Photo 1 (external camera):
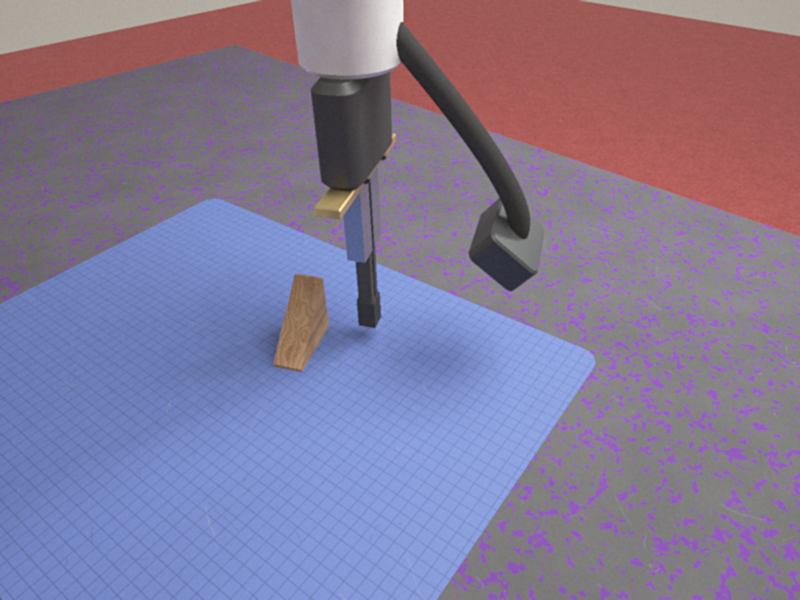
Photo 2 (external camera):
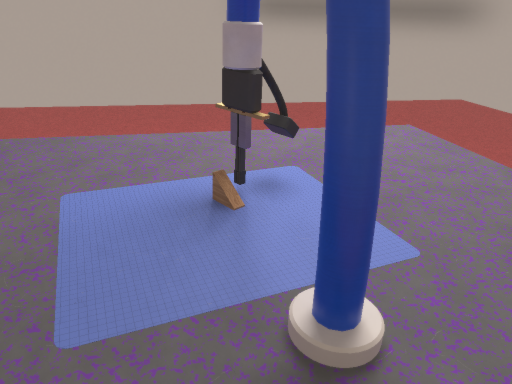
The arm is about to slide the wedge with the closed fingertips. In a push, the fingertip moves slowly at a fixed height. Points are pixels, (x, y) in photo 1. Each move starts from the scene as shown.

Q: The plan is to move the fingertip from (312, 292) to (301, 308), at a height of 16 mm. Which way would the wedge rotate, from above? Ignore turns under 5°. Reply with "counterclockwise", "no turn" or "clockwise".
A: counterclockwise

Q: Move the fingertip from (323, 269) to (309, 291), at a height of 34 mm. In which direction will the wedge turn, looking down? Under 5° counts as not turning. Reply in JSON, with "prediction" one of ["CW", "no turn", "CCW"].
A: {"prediction": "no turn"}

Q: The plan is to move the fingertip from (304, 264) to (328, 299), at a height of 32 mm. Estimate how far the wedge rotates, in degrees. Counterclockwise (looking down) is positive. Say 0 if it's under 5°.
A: -23

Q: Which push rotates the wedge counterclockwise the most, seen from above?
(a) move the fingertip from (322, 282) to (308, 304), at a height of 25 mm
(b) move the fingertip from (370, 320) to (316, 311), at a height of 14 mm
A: (b)

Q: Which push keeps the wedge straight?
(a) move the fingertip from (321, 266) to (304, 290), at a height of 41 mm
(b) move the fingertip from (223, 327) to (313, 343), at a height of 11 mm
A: (a)
